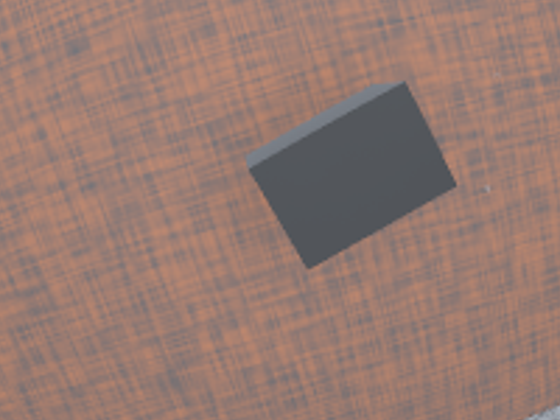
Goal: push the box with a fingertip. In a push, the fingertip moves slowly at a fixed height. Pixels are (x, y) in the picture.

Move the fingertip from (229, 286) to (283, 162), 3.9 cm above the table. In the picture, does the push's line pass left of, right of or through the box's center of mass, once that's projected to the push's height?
Left of it

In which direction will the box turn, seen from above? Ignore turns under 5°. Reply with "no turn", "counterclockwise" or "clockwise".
clockwise
